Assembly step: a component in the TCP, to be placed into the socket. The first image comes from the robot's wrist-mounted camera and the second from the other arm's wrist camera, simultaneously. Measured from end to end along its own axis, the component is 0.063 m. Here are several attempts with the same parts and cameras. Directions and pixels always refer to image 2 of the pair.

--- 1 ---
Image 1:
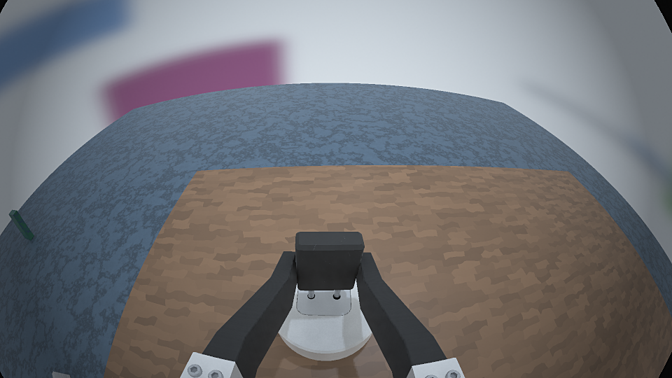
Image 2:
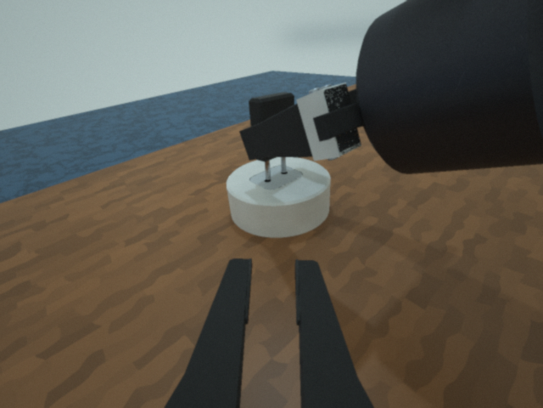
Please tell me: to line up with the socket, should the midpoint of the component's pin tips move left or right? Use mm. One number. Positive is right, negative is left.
-0.1
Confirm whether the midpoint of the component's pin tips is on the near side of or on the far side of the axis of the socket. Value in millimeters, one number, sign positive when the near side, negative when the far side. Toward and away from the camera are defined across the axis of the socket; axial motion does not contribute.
0.1
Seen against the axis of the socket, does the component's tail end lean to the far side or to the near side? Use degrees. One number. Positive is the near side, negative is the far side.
-5
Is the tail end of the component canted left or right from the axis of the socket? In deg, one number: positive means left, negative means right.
-1
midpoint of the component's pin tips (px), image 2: (276, 175)

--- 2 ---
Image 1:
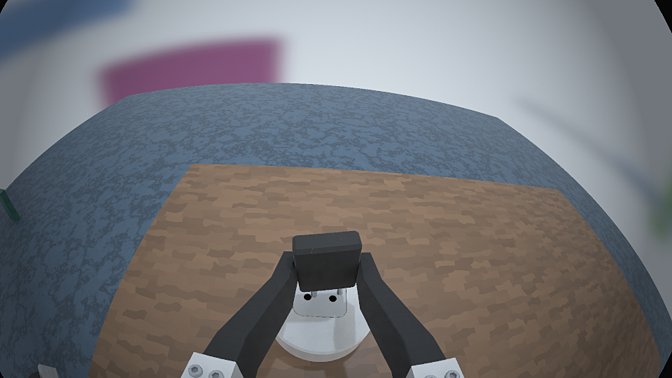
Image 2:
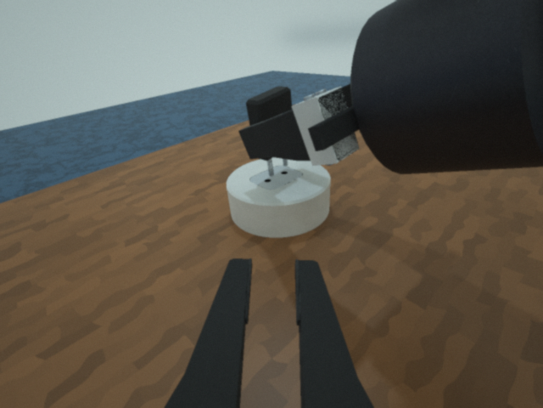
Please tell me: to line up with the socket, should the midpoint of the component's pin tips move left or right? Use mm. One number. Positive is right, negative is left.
-2.5
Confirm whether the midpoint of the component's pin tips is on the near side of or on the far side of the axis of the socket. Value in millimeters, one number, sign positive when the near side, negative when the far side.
-4.3
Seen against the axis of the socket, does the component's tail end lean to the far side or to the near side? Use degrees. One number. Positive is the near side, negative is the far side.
3
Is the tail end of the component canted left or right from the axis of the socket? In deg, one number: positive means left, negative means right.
4
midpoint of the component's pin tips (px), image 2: (278, 170)

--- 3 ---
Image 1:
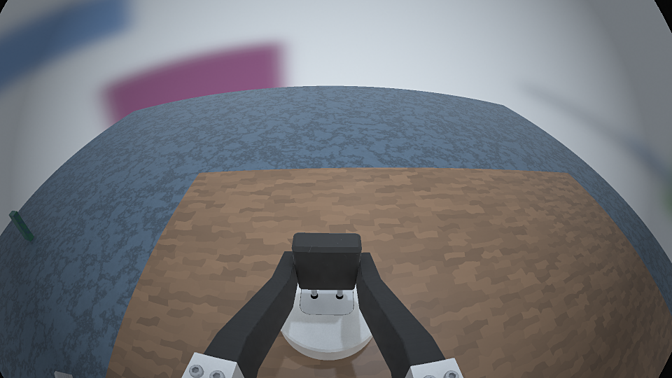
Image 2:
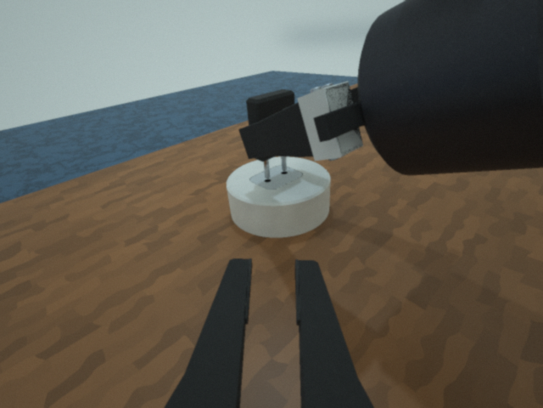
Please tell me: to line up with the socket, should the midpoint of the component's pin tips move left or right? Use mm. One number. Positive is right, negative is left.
0.0
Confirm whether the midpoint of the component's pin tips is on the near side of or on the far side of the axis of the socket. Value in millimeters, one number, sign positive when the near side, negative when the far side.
0.0
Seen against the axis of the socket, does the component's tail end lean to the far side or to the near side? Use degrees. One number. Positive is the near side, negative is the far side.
0
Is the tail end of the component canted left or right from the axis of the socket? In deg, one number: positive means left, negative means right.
0
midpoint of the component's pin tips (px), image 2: (276, 173)
